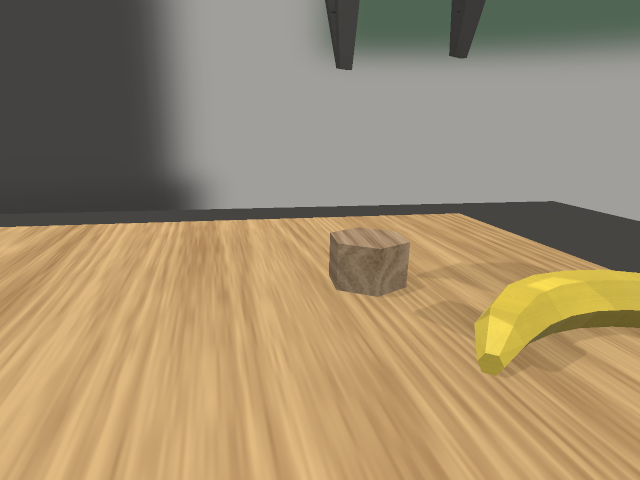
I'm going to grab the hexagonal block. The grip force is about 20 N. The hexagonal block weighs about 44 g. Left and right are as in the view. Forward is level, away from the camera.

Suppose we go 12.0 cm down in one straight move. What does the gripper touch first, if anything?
The hexagonal block
